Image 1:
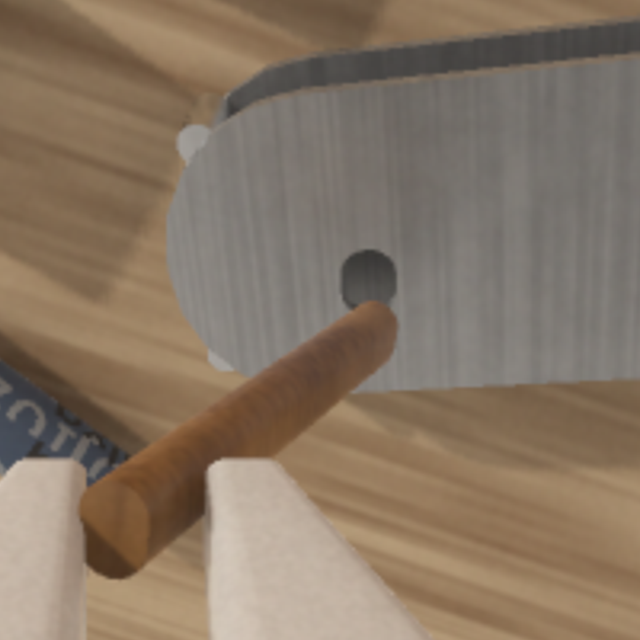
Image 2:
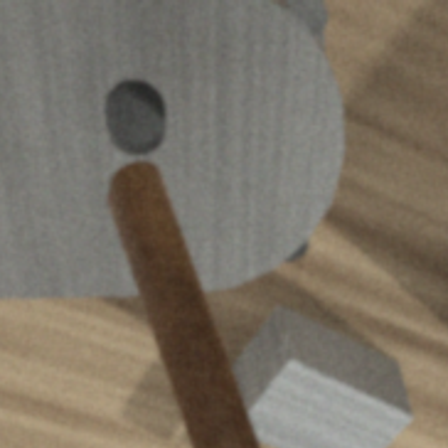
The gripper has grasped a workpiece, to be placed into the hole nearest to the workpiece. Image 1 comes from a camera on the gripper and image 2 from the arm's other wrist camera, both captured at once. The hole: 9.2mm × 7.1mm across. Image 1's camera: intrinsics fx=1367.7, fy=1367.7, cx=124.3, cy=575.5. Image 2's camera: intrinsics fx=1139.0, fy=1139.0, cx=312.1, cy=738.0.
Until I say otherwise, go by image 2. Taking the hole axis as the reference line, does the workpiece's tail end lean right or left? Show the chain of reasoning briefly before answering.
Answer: Leading end at (134, 188)
30 mm back along its center line: (216, 419)
If it were straight, that would be at (153, 373)
The difference has a component of 58.5 px right
At about 9.82 px/mm, that's 58.5 / 9.82 = 6.0 mm
Its tail end leans asin(6.0 / 30) = 12° that way, so its leading end points left
Final answer: right
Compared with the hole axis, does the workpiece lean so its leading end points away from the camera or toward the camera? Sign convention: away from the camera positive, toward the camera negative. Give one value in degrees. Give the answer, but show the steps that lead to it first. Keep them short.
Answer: Leading end at (134, 188)
30 mm back along its center line: (216, 419)
If it were straight, that would be at (153, 373)
The difference has a component of 62.7 px away from the camera
At about 7.57 px/mm, that's 62.7 / 7.57 = 8.3 mm
Its tail end leans asin(8.3 / 30) = 16° that way, so its leading end points toward the camera
Final answer: -16
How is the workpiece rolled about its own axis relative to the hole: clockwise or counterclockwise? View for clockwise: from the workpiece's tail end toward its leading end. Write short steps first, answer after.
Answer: Across its leading end, its midline runs from (108, 189) to (159, 188)
Matched to the hole, that would run from (108, 193) to (160, 184)
So it's rolled about 10° clockwise
Final answer: clockwise
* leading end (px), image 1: (371, 334)
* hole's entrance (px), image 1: (368, 283)
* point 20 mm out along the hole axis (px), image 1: (360, 358)
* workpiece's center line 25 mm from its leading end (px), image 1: (305, 385)
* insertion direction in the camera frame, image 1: [0.19, -0.60, 0.78]
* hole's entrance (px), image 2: (135, 118)
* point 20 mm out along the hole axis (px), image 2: (147, 223)
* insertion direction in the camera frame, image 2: [-0.14, -0.85, 0.51]
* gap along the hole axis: 13.9 mm
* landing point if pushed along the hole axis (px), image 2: (126, 117)
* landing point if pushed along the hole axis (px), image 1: (377, 284)
